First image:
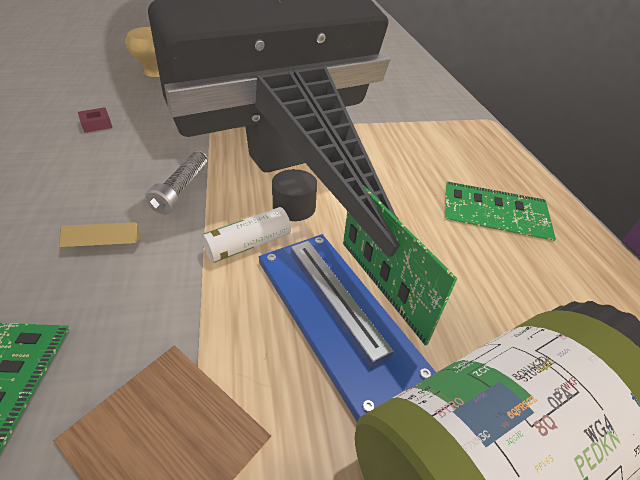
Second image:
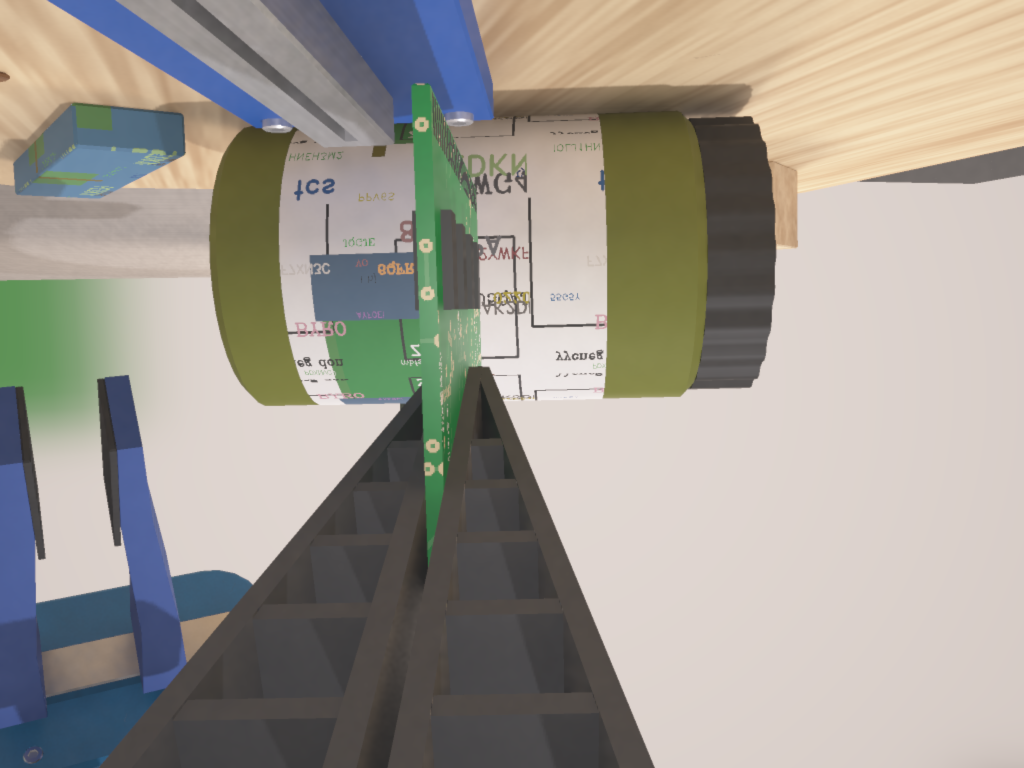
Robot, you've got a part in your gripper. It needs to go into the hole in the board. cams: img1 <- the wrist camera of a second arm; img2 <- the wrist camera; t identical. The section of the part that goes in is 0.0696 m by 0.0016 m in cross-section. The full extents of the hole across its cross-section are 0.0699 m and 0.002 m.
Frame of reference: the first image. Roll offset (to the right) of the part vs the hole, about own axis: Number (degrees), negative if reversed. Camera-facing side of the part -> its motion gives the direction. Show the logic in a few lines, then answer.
Across its leading end, its midline runs from (345, 245) to (424, 343)
Matched to the hole, that would run from (344, 246) to (425, 342)
So it's rolled about 1° to the left
Answer: -1
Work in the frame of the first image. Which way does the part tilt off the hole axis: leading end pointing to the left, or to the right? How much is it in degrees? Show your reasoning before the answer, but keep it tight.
Leading end at (380, 289)
30 mm back along its center line: (391, 244)
If it were straight, that would be at (391, 244)
The difference has a component of 0.0 px to the right
At about 2.34 px/mm, that's 0.0 / 2.34 = 0.0 mm
Its back end leans asin(0.0 / 30) = 0° that way
Answer: 0 degrees
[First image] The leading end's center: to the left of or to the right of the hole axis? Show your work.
Leading end at (380, 289), hole at (336, 292)
Gap along the axis ≈ 6.0 mm
Pushed straight in, it lands at (378, 296)
Its miss has a component of 42.2 px to the right
Scale that way ≈ 2.03 px/mm
Offset = 42.2 / 2.03 = 20.8 mm
Answer: Right
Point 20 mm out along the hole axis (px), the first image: (340, 265)
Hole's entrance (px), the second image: (283, 83)
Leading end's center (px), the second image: (453, 152)
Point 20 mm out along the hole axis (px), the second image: (291, 267)
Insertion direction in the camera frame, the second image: [-0.03, -1.00, -0.08]
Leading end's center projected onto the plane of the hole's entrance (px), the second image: (452, 102)
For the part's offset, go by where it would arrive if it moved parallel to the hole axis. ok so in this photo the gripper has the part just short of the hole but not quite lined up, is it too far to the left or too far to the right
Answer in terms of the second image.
too far to the right
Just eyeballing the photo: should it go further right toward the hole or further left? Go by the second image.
It should go further left.
